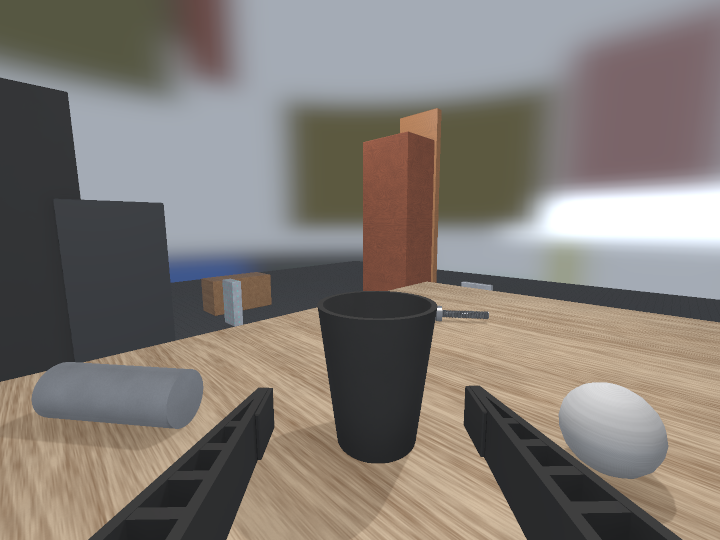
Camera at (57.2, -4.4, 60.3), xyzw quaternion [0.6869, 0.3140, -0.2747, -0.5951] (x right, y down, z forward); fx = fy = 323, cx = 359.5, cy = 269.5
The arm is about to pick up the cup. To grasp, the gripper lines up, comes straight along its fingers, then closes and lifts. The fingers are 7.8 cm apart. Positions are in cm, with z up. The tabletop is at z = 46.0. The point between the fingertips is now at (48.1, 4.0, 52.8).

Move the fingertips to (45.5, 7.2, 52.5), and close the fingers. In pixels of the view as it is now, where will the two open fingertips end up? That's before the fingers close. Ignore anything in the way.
(308, 370) and (454, 369)

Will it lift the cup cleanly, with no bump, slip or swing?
No
